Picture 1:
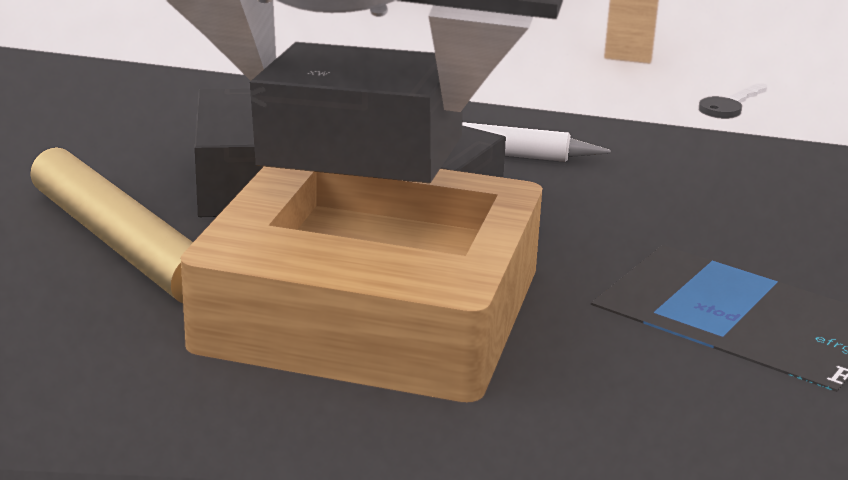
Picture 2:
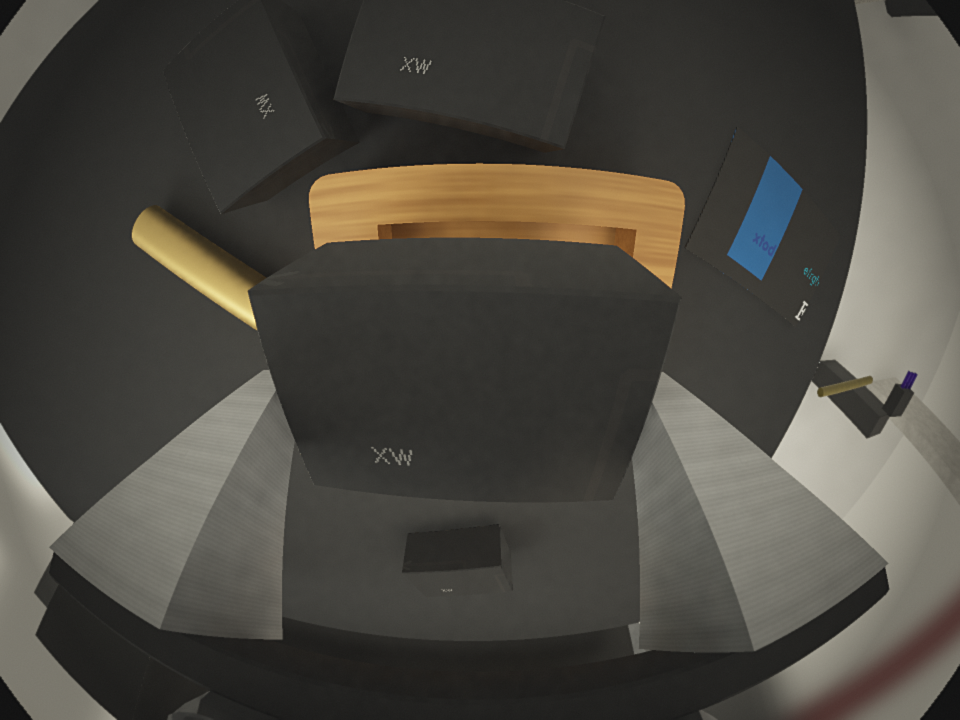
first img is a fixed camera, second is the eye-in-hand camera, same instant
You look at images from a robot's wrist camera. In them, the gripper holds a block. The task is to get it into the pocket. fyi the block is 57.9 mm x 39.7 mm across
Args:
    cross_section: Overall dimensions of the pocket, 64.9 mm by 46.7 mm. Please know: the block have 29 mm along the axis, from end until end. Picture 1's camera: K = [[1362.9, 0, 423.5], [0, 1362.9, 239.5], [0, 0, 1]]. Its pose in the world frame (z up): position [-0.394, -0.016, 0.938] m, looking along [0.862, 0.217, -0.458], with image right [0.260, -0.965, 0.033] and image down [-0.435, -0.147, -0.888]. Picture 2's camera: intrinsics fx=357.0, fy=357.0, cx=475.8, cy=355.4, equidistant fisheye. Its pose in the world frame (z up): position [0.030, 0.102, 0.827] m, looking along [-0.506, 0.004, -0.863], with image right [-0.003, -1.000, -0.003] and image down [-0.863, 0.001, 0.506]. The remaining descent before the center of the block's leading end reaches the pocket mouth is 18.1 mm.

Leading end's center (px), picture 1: (361, 151)
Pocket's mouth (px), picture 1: (386, 209)
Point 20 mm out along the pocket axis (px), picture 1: (387, 153)
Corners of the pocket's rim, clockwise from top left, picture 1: (316, 168), (498, 194), (465, 255), (268, 225)
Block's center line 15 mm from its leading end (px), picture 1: (359, 108)
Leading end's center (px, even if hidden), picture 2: (468, 329)
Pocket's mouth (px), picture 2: (508, 310)
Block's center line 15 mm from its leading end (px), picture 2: (463, 367)
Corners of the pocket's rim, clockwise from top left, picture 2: (377, 224), (636, 229), (609, 382), (395, 383)
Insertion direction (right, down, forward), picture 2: [0.00, -0.51, 0.86]
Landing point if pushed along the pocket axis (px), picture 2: (470, 299)
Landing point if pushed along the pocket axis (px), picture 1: (360, 201)

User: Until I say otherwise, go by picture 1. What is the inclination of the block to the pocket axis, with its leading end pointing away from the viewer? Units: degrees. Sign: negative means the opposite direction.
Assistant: -1

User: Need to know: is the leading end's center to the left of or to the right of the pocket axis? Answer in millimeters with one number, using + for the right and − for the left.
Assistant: -9

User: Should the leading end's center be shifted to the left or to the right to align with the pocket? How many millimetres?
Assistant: 9 mm right

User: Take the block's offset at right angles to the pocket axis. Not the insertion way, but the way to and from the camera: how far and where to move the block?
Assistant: 6 mm closer to the camera

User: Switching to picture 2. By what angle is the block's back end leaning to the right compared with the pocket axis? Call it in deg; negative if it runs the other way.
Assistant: -3

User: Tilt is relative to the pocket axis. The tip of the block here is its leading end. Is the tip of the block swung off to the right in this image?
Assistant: Yes.
